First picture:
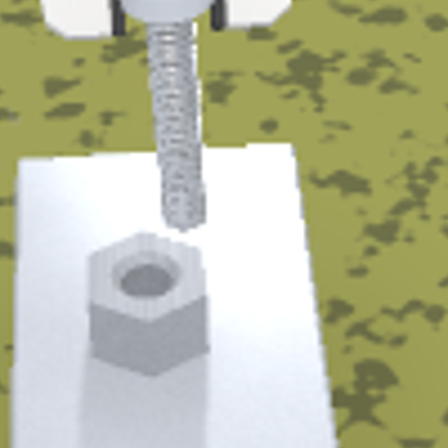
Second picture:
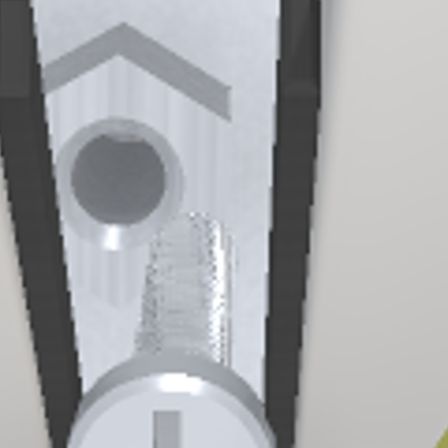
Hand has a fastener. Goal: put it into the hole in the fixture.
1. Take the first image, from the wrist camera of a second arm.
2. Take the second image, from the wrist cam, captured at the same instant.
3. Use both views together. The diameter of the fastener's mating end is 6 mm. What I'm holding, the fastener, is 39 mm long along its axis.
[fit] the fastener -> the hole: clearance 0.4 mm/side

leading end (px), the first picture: [185, 218]
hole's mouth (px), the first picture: [146, 274]
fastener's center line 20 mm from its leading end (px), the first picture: [175, 96]
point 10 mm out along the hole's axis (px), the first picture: [142, 217]
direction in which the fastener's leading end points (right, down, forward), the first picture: [0.07, 0.77, 0.63]
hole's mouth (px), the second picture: [117, 184]
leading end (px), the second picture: [193, 253]
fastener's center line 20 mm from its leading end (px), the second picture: [182, 355]
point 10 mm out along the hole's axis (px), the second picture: [112, 225]
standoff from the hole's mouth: 10.8 mm
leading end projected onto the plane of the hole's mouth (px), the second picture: [194, 208]
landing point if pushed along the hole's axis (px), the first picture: [187, 280]
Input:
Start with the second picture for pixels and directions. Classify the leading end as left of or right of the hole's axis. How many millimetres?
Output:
5.6 mm right
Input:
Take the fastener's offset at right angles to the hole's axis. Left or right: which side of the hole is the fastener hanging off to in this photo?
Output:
right
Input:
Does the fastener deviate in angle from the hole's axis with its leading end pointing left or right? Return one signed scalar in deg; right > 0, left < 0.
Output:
1.5
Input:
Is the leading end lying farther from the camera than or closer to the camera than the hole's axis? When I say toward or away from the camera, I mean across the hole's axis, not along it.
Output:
farther
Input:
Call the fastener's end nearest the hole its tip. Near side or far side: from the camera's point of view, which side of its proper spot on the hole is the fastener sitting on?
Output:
Far side
